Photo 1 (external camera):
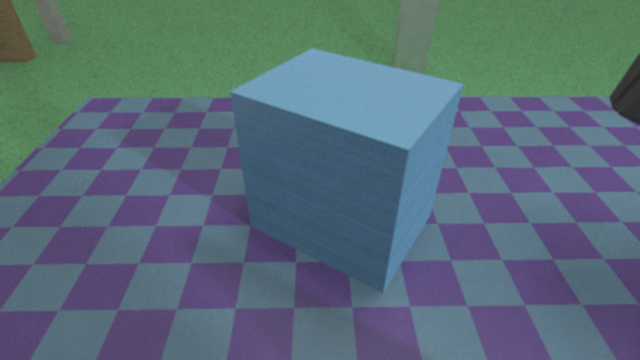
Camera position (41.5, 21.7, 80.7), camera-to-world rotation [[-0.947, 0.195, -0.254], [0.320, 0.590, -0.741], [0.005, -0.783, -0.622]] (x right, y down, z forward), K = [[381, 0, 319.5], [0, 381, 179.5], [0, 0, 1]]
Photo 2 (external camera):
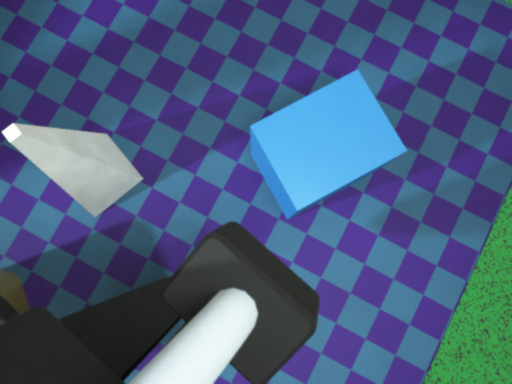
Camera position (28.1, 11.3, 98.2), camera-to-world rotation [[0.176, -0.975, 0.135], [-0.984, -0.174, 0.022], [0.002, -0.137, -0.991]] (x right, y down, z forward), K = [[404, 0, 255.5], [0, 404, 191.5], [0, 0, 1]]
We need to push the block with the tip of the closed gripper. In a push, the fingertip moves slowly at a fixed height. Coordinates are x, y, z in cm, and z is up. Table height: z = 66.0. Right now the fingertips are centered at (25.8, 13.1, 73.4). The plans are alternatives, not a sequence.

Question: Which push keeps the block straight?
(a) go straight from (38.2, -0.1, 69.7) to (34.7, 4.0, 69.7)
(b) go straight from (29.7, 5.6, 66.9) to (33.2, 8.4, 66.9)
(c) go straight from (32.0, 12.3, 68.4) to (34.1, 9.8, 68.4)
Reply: (c)

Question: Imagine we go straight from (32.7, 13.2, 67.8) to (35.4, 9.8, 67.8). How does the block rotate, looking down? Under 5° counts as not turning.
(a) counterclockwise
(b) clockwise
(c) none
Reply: b

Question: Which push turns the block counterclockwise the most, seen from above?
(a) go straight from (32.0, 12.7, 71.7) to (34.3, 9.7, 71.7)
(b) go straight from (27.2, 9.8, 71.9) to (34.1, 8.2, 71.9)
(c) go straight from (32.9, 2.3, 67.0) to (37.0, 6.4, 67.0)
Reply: (c)
